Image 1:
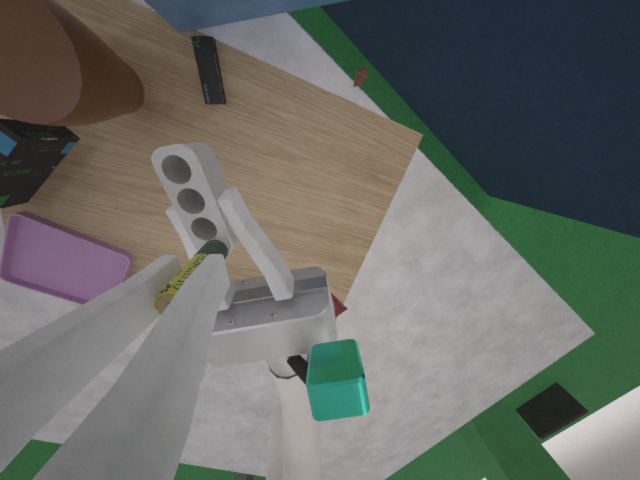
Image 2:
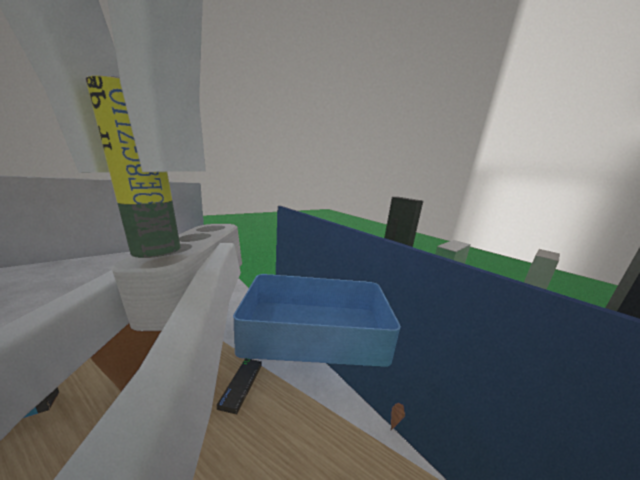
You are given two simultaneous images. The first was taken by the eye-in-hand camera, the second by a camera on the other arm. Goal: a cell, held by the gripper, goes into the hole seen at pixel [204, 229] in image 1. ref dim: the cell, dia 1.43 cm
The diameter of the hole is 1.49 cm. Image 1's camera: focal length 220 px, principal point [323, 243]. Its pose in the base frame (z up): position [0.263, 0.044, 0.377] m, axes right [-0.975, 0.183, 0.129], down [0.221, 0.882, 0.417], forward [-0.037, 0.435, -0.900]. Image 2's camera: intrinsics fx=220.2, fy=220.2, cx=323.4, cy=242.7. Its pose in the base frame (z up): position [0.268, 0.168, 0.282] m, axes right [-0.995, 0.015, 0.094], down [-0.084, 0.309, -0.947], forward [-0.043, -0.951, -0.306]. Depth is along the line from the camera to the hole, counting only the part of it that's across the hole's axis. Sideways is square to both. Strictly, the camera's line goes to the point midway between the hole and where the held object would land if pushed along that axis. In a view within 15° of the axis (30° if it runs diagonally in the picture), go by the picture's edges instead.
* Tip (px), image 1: [216, 249]
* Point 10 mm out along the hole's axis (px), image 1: [195, 236]
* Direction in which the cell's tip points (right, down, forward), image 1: [-0.08, -0.44, 0.90]
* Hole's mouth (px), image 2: [171, 249]
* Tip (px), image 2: [157, 251]
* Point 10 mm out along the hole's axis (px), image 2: [166, 225]
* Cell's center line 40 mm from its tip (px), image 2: [130, 124]
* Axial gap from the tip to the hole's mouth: 3.9 mm
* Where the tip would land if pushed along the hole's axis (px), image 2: [159, 261]
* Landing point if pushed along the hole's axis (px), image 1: [218, 247]

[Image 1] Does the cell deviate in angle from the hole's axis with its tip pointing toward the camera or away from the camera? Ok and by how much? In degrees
Away, 2°

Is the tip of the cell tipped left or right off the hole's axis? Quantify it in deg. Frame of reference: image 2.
Left, 2°

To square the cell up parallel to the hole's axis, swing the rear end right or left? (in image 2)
Left

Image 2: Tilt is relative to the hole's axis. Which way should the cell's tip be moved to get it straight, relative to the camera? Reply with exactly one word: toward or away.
toward

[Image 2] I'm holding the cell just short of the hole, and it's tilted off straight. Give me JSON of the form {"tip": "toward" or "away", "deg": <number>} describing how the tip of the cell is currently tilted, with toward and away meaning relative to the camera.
{"tip": "away", "deg": 2}
